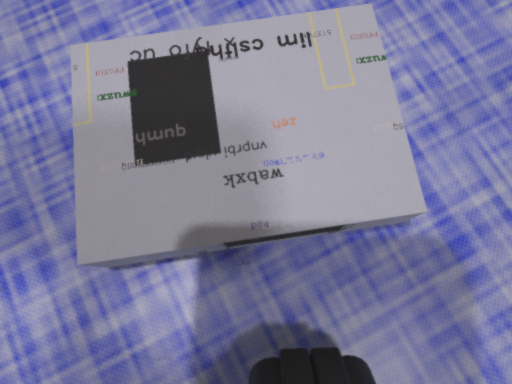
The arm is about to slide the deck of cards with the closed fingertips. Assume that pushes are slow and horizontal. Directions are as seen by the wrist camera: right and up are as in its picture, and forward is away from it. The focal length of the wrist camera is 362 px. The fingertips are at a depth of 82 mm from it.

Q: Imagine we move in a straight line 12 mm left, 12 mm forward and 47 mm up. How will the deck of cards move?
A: It slides along with almost no turn.

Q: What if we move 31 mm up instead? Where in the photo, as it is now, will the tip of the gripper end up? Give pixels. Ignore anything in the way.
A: [308, 246]
